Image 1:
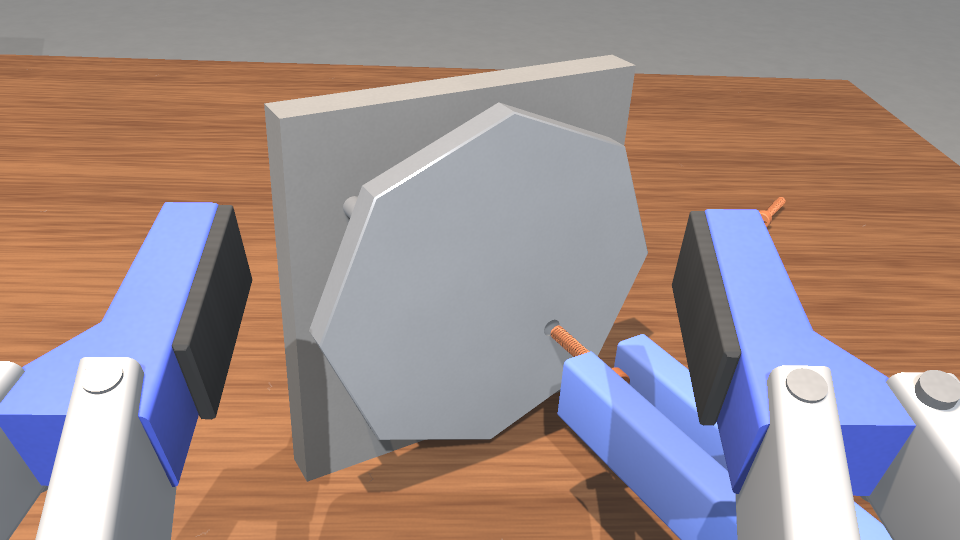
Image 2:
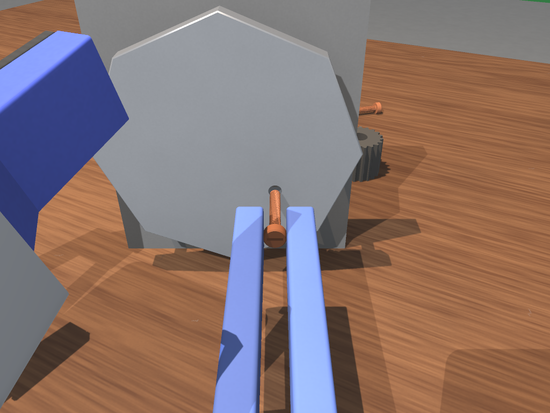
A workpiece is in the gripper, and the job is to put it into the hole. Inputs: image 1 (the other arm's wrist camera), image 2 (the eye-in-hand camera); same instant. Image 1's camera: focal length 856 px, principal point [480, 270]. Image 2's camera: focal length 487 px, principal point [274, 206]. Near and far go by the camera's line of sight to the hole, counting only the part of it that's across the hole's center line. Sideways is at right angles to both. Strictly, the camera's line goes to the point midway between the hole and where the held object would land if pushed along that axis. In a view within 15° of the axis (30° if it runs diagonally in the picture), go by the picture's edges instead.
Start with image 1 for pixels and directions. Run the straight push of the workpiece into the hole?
Yes. It's lined up and straight, so guide it straight in.
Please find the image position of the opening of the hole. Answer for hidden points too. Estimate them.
[551, 327]
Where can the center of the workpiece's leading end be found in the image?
[556, 331]
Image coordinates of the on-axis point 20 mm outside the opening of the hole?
[596, 368]
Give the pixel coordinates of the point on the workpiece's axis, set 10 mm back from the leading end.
[578, 351]
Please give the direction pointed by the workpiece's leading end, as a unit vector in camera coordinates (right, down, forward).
[-0.51, -0.46, 0.72]
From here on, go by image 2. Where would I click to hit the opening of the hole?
[275, 191]
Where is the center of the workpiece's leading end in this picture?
[275, 194]
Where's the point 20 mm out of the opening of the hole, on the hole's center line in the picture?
[275, 223]
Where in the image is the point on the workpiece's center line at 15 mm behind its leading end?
[275, 217]
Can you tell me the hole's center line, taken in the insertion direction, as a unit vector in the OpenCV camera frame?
[0.00, -0.57, 0.82]
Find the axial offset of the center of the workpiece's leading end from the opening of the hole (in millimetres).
2
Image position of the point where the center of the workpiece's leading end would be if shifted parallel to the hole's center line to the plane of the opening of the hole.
[275, 191]
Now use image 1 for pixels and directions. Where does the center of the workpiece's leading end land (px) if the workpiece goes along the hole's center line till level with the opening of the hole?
[551, 327]
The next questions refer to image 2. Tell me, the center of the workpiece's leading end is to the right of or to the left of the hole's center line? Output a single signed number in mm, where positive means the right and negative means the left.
0
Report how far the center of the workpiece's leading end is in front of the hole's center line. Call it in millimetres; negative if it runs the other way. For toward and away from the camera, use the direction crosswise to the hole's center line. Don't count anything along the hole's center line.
0
